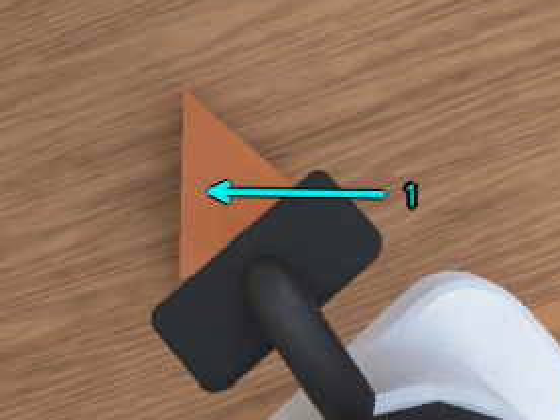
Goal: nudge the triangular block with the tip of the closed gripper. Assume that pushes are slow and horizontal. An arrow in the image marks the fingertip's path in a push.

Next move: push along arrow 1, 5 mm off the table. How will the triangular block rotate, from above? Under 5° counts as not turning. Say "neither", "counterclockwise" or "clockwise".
clockwise
